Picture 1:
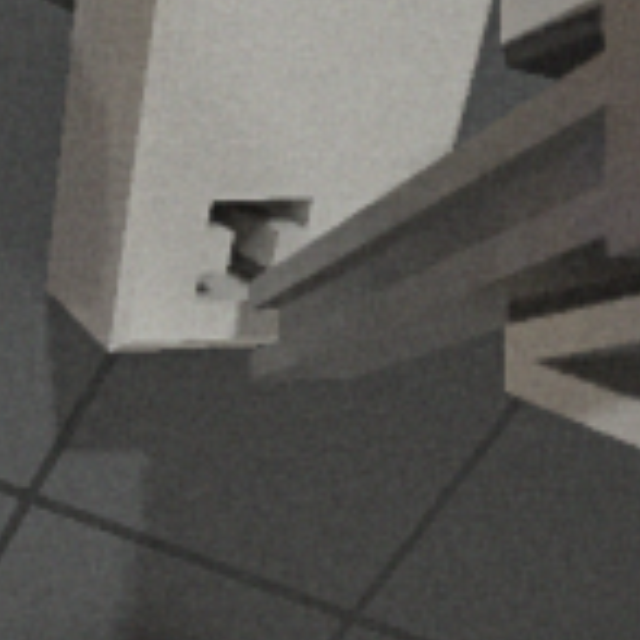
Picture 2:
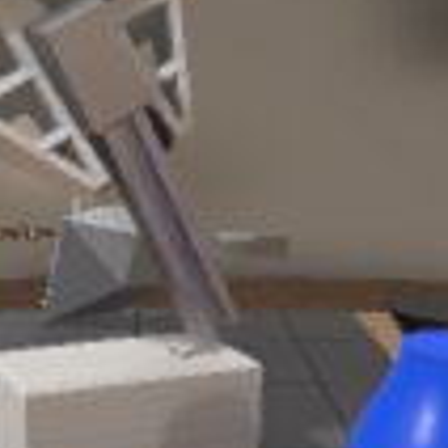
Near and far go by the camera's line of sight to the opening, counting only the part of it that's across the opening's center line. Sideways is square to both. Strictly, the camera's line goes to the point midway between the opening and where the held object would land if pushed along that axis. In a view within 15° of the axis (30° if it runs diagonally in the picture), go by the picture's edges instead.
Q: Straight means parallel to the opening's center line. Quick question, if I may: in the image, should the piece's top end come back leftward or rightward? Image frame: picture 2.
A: It should come back 22° rightward.
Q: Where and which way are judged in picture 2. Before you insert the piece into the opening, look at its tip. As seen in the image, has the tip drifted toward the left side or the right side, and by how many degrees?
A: The right side, 22 degrees
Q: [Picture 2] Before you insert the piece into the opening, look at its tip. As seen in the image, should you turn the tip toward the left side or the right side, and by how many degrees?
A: The left side, 22 degrees
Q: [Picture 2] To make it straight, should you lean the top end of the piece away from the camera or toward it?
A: away
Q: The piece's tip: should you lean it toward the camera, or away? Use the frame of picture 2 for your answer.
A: toward
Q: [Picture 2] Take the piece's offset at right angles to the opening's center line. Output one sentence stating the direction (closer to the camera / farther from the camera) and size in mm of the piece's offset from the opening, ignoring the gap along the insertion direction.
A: The piece is 6.7 mm farther from the camera.
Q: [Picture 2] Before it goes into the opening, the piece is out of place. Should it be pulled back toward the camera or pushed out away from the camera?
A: Pulled back
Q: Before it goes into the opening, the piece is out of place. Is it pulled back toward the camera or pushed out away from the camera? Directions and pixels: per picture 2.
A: Pushed out
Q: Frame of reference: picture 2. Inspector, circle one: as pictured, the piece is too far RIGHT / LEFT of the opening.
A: Right
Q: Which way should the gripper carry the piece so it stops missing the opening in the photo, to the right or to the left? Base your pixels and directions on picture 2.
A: It should carry it to the left.
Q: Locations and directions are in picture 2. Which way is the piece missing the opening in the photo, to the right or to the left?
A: It's missing it to the right.
